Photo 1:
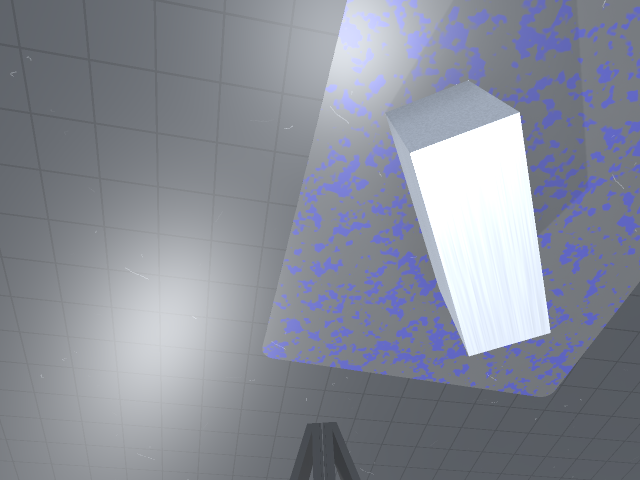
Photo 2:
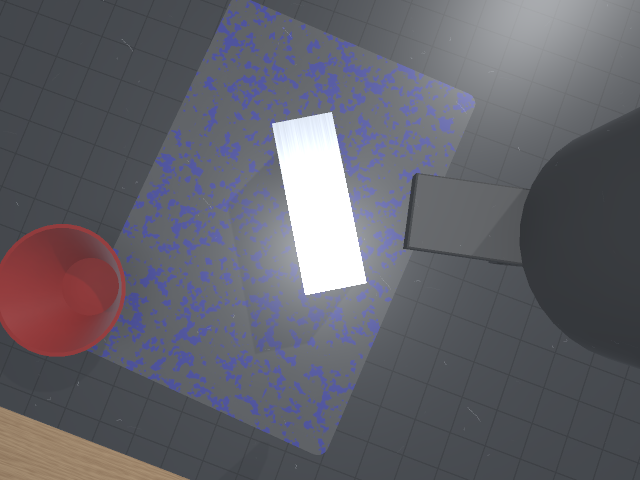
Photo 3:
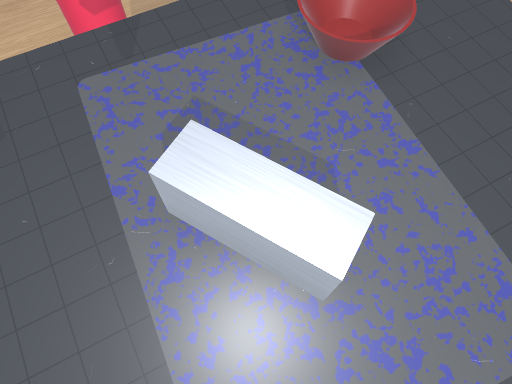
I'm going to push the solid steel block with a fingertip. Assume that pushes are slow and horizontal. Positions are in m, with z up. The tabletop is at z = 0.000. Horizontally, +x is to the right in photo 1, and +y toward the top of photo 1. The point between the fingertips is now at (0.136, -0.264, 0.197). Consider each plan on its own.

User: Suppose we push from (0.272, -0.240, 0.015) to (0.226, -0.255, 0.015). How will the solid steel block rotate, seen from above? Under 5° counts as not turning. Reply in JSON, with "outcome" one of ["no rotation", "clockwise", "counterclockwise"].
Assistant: {"outcome": "counterclockwise"}

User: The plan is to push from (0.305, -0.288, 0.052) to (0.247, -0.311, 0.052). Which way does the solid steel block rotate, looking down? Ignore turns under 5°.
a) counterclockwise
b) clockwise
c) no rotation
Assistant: b

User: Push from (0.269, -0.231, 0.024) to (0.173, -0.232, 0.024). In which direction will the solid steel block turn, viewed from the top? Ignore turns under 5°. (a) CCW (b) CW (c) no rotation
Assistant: a

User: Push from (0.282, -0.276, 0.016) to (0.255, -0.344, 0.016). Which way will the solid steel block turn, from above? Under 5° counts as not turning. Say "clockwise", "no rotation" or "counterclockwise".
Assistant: clockwise

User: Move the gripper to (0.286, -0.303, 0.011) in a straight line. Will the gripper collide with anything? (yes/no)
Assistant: yes

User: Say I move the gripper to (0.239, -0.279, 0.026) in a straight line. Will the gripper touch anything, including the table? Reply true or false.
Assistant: true

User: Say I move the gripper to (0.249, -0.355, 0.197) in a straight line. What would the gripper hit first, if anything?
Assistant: Nothing
